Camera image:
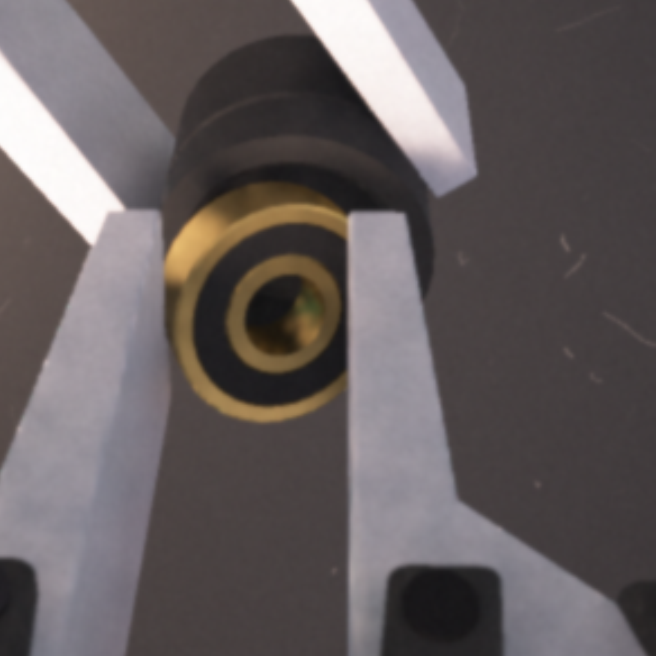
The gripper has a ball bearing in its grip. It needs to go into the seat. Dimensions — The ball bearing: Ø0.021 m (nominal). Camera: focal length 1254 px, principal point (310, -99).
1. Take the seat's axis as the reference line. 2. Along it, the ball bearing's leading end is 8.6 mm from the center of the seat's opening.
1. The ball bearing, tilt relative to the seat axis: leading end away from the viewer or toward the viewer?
away
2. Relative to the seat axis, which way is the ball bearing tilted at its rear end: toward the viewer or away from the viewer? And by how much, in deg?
toward, 16 degrees
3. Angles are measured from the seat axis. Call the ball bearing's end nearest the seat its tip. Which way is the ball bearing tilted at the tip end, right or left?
Left
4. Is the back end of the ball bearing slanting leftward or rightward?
It slants rightward.
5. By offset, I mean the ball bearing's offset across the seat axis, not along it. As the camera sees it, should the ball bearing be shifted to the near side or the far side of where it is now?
the far side
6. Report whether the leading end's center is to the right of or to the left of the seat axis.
left
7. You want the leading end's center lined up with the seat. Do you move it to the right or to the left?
right
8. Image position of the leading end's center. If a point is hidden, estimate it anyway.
(263, 286)
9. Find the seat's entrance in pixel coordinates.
(292, 258)
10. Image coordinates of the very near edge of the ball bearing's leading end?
(261, 183)
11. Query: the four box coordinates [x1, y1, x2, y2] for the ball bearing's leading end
[158, 182, 362, 388]
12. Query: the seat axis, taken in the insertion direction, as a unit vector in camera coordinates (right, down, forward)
[0.02, -0.35, 0.94]
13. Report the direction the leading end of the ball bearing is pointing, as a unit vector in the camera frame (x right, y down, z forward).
[-0.33, -0.11, 0.94]
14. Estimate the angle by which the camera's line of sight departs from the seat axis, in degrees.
37 degrees
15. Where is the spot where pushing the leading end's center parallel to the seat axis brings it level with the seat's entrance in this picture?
(268, 233)
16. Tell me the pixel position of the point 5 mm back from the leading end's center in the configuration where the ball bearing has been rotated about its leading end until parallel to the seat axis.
(260, 320)
